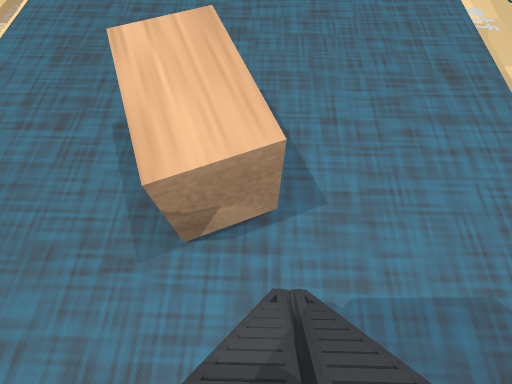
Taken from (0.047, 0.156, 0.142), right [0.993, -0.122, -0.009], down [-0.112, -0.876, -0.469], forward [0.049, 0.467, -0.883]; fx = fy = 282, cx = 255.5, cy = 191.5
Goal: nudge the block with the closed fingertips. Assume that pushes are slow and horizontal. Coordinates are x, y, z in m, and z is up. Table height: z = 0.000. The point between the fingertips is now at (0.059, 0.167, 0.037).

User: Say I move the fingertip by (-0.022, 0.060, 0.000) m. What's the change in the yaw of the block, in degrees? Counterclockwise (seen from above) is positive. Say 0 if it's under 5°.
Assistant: 0

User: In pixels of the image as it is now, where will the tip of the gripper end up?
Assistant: (215, 165)

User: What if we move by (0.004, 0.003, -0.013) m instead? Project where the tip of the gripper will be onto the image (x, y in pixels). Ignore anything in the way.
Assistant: (294, 296)

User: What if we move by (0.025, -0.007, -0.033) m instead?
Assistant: (339, 319)
